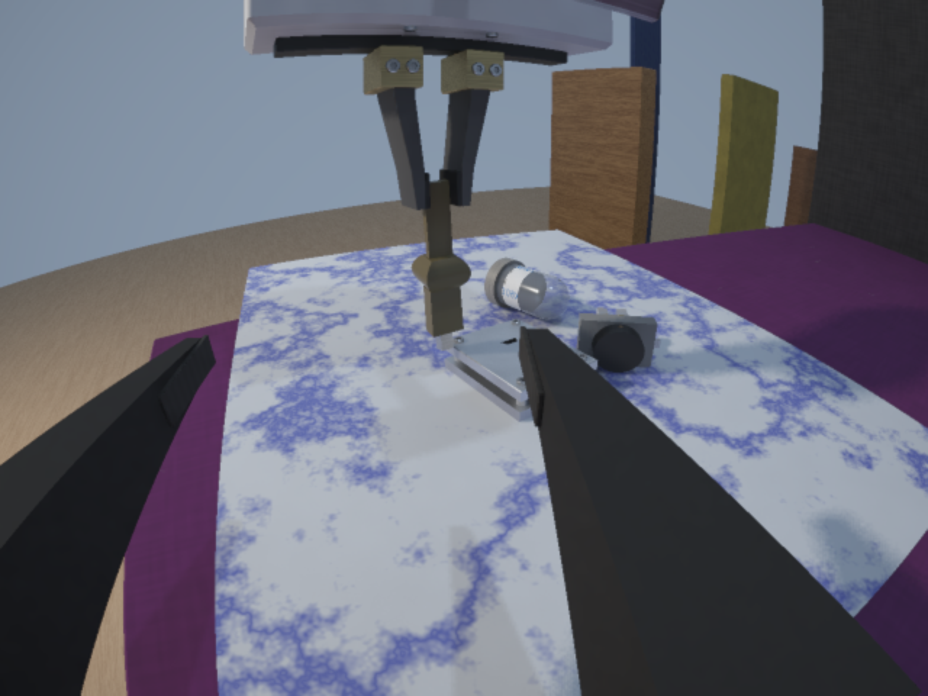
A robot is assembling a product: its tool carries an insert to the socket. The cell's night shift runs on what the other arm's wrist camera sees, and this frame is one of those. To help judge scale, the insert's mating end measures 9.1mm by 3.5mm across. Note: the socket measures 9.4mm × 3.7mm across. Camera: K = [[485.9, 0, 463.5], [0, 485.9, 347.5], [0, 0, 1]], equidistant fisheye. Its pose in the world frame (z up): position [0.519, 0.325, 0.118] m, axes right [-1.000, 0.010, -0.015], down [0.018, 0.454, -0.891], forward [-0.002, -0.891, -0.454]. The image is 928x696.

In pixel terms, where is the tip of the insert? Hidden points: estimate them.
[446, 348]
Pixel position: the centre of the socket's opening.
[510, 341]
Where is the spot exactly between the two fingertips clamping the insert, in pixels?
[435, 205]
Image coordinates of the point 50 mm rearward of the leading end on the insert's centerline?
[439, 253]
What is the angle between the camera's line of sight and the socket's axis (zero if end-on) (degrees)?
64 degrees
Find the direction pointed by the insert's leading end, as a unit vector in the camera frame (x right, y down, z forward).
[0.04, 0.85, 0.52]
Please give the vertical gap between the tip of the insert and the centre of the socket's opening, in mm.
0.4 mm
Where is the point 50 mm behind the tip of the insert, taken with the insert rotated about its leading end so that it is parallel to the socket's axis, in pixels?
[443, 250]
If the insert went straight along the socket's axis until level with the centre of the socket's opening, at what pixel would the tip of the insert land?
[446, 348]
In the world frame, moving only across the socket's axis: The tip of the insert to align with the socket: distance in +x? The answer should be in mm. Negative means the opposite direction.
-32.7
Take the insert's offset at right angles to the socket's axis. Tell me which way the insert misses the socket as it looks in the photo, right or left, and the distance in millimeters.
Left, 32.4 millimeters
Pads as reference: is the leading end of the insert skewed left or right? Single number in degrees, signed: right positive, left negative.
5
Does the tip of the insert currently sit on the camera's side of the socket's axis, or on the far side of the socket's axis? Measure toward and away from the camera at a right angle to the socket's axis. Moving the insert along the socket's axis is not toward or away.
camera's side
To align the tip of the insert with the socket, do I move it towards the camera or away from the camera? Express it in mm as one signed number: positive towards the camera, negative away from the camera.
-8.1
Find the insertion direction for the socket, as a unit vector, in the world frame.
[0.00, 0.00, -1.00]
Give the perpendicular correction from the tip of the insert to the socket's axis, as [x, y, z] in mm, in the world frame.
[-32.7, -6.9, 0.0]
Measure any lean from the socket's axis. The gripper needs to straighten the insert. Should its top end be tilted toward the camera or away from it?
away
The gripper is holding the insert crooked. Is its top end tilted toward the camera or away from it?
toward
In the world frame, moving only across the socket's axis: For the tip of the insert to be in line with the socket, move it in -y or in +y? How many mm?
-y, 6.9 mm
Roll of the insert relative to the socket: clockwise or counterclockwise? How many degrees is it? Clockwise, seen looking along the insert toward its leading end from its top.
Hard to tell from this view: somewhere between 28 degrees clockwise and 10 degrees counterclockwise. I'd look again from closer, or from another side.
